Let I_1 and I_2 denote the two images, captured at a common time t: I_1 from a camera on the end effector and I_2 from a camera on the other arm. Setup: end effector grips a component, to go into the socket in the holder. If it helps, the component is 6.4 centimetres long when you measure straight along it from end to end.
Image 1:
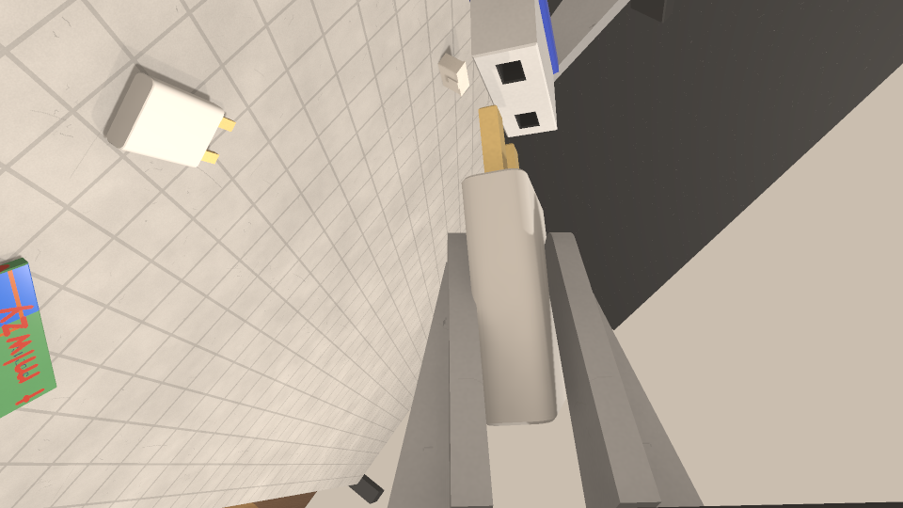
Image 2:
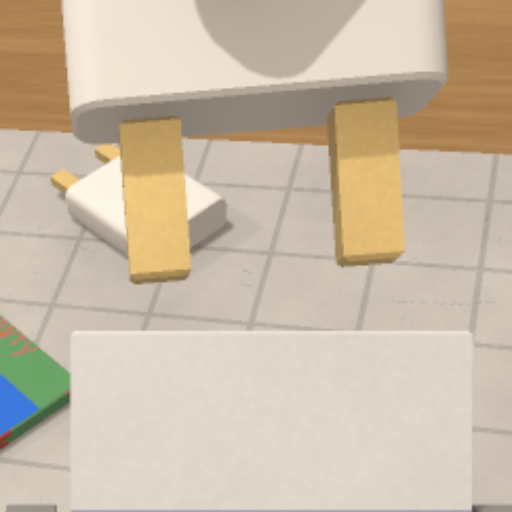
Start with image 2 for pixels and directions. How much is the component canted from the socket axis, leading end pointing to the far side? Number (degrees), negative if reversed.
4
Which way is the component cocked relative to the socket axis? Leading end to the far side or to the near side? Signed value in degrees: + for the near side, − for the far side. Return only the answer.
-4
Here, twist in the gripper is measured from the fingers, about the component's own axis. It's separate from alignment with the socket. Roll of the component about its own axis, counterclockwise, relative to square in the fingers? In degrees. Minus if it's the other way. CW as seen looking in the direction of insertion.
18
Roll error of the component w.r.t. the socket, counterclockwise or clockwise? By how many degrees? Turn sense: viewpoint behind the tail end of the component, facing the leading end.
1° clockwise
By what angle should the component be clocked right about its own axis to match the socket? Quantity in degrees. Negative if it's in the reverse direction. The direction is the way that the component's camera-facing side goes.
1
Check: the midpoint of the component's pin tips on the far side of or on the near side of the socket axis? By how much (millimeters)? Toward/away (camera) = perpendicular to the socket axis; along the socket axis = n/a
5.1 mm to the far side
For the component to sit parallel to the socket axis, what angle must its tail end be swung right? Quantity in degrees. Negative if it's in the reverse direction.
4
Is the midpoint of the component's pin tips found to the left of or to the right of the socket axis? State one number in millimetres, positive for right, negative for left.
0.4
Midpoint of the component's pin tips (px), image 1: (499, 131)
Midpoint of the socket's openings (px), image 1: (519, 98)
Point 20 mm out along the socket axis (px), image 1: (523, 176)
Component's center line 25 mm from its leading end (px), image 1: (510, 233)
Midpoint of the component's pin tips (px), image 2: (265, 271)
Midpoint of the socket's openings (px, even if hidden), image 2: (260, 342)
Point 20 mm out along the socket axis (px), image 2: (261, 142)
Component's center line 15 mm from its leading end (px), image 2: (255, 124)
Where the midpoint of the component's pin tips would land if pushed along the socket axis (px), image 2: (264, 351)
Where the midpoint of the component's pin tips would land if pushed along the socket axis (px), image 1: (498, 99)
